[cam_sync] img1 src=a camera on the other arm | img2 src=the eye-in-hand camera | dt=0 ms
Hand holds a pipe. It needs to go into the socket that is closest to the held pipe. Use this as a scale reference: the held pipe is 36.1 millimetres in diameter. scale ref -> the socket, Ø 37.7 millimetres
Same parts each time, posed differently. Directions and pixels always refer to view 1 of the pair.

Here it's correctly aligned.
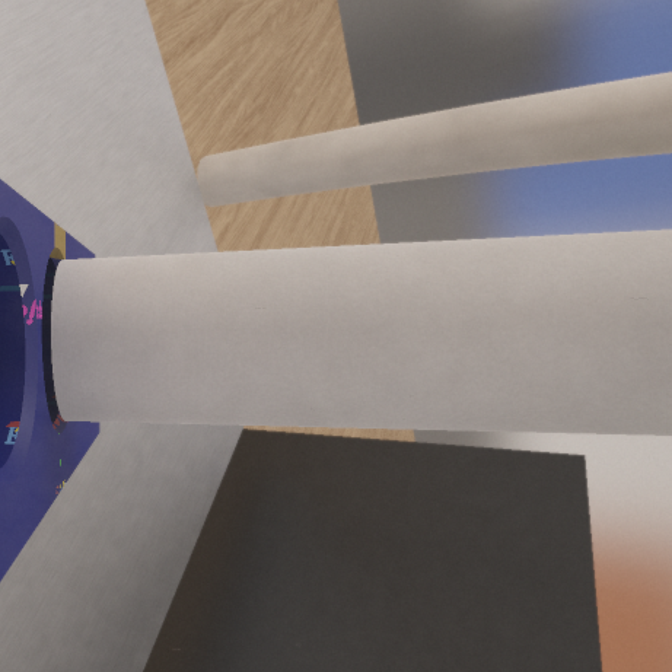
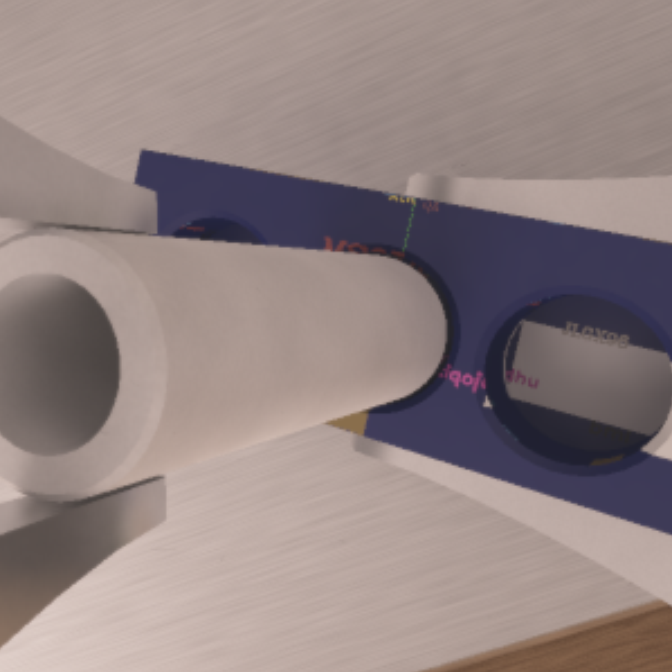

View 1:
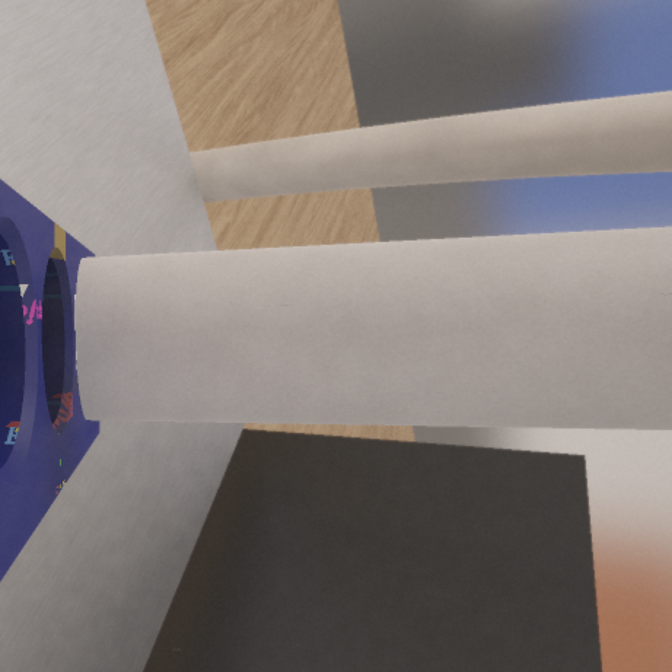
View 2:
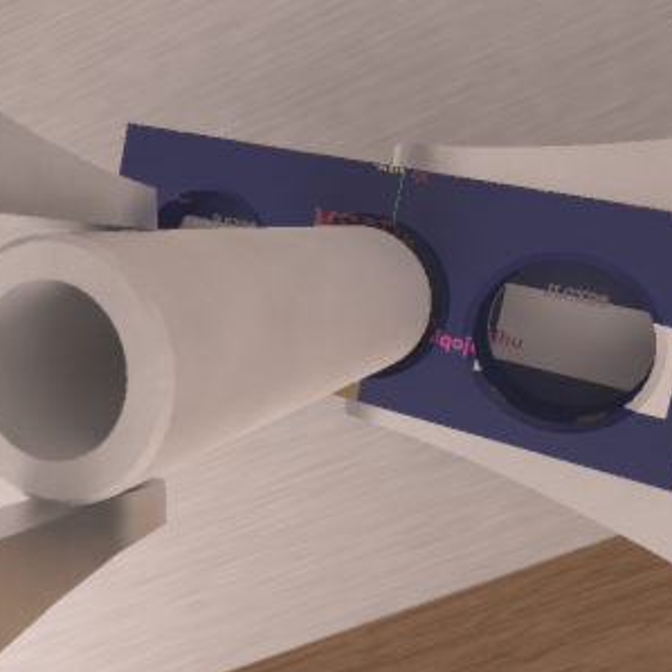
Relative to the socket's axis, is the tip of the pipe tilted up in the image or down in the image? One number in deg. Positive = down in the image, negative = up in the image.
0

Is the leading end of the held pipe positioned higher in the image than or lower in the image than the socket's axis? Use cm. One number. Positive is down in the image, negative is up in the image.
-0.03

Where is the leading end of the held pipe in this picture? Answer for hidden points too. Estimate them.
(86,338)

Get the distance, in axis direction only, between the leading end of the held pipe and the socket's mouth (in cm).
0.58 cm

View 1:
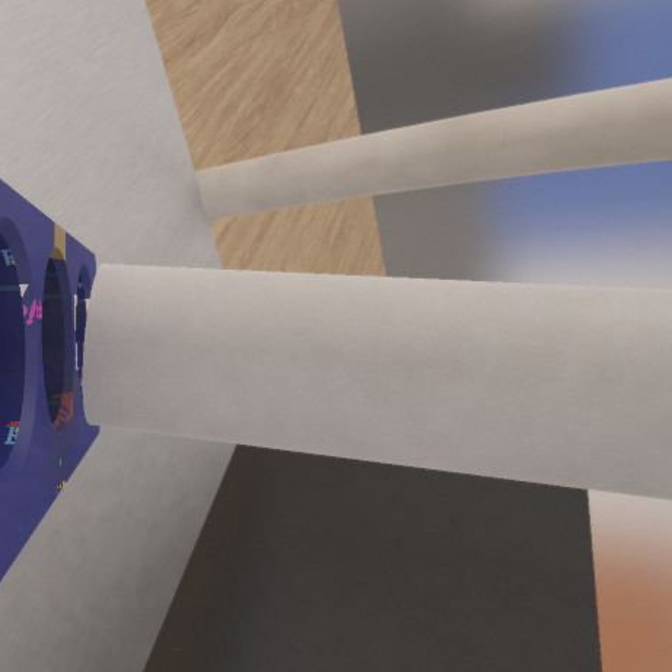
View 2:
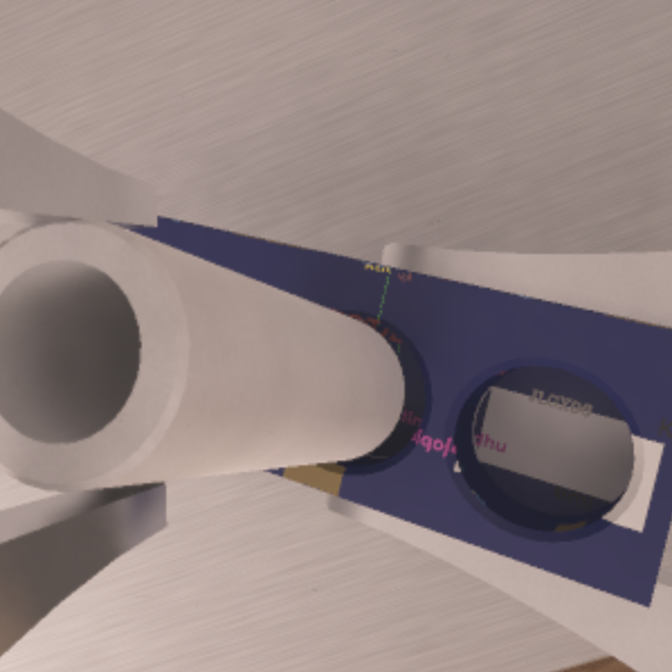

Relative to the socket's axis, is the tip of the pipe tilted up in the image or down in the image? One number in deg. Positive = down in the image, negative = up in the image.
-6

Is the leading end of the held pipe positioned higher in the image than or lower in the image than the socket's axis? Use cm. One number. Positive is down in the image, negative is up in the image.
+0.10

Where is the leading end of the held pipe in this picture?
(97,343)

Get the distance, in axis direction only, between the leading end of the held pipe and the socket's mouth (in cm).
0.82 cm

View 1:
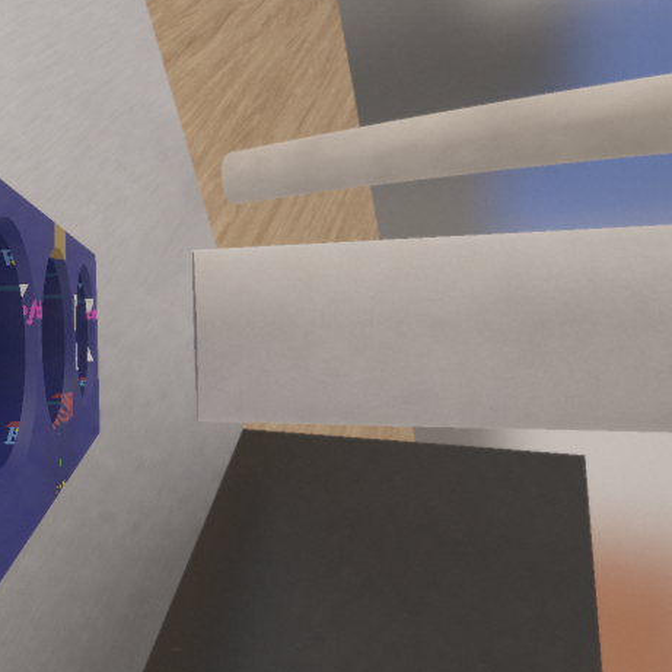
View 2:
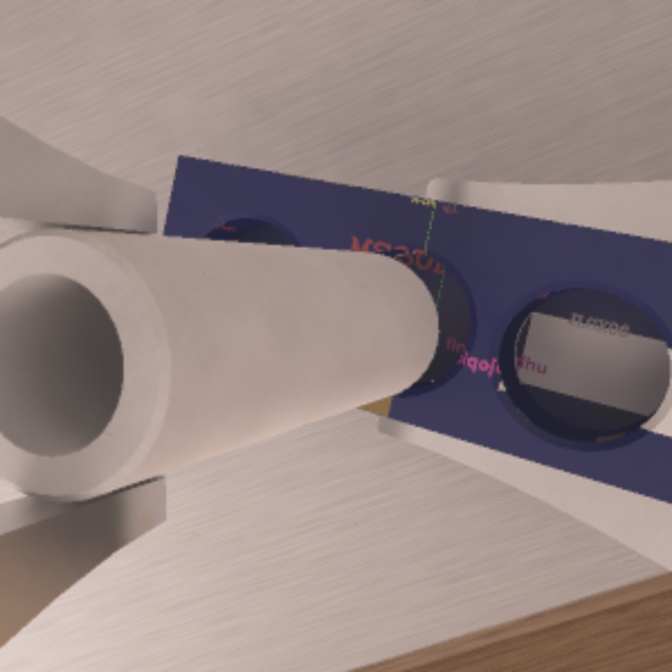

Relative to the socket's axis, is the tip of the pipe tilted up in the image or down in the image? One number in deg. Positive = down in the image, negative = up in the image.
0

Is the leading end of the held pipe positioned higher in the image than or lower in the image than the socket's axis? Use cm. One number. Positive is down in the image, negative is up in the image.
-0.06

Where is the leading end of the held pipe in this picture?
(195,335)

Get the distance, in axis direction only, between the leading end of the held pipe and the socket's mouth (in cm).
2.89 cm

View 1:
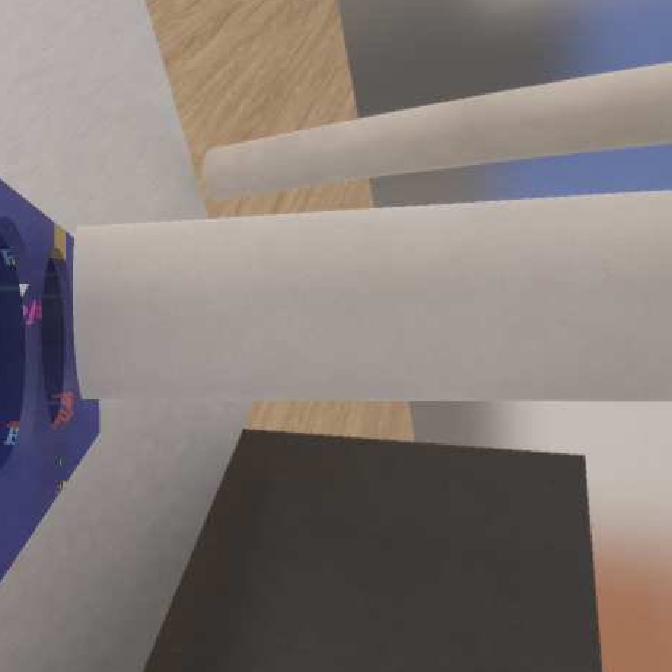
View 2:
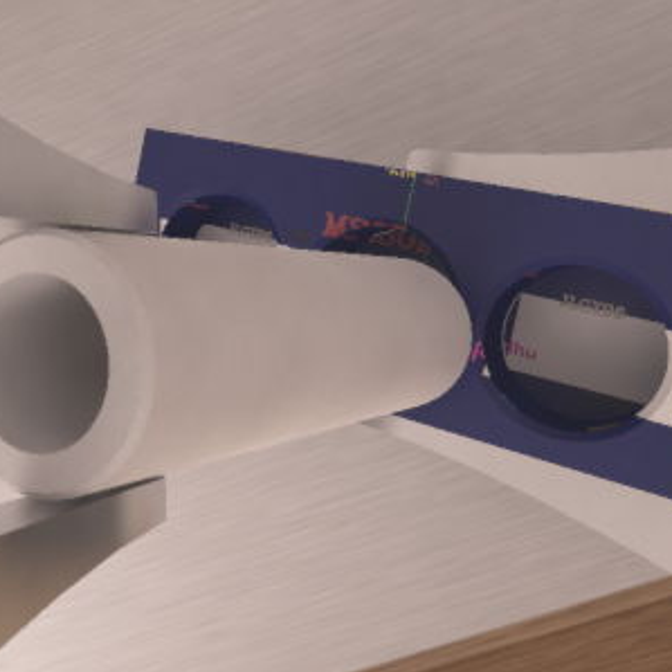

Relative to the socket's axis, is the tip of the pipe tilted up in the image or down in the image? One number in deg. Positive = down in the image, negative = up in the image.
0

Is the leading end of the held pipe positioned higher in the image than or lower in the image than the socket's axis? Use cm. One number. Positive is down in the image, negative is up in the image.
-0.57

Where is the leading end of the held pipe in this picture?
(81,313)

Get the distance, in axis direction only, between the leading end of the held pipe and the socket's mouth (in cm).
0.62 cm

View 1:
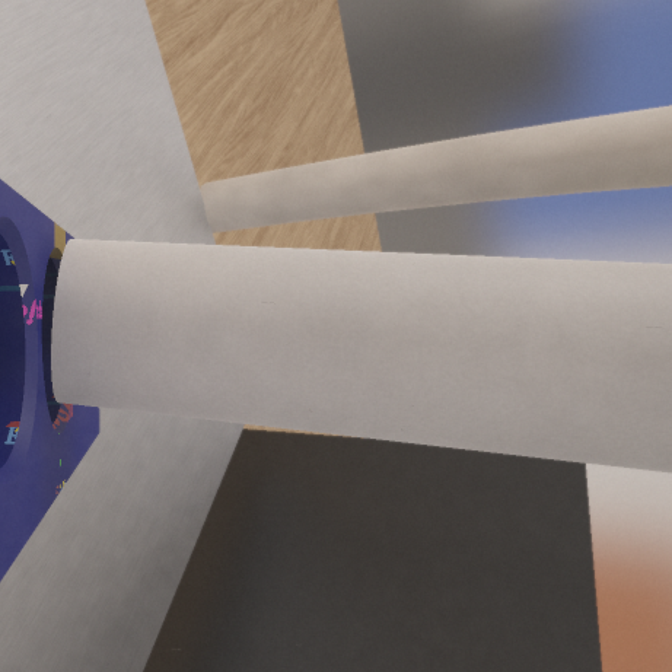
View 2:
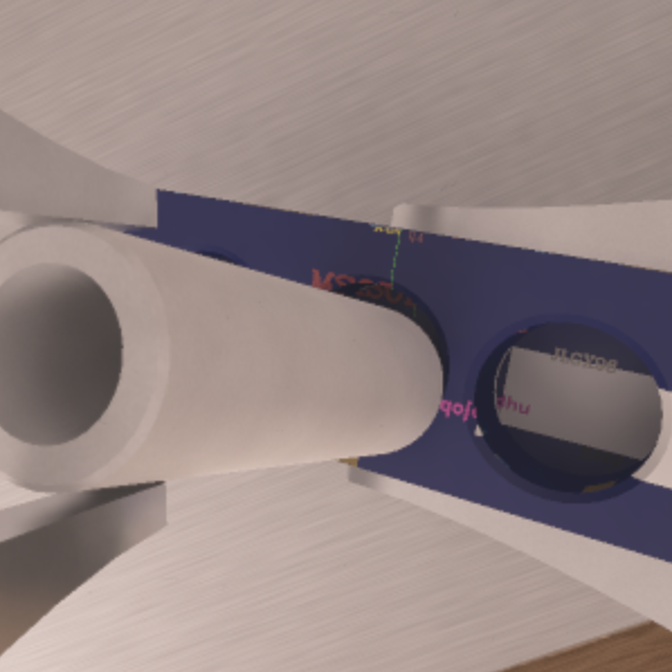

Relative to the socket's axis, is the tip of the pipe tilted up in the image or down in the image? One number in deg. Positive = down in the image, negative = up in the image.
-6

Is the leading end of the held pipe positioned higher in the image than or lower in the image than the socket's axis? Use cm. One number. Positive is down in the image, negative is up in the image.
-0.42

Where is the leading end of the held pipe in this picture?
(66,320)

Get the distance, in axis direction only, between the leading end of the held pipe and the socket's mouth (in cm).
0.20 cm
